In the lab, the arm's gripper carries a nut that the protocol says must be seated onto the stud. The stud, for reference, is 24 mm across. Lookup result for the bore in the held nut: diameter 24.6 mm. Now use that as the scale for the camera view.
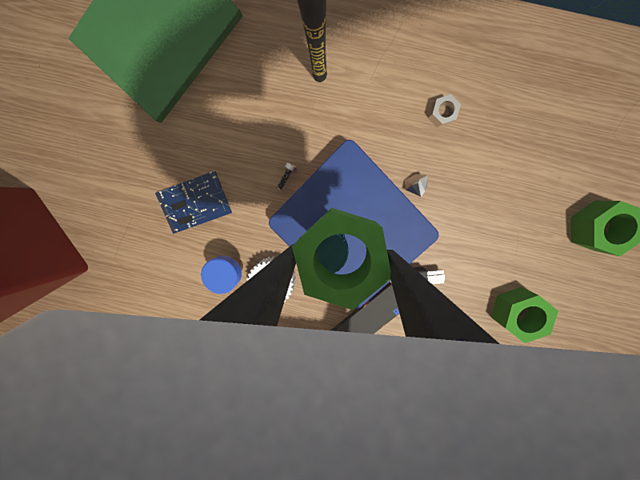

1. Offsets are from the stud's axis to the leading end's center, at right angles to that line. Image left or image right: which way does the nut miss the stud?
Image right

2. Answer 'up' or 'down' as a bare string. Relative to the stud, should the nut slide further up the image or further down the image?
down

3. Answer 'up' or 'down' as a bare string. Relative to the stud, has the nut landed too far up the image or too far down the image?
up
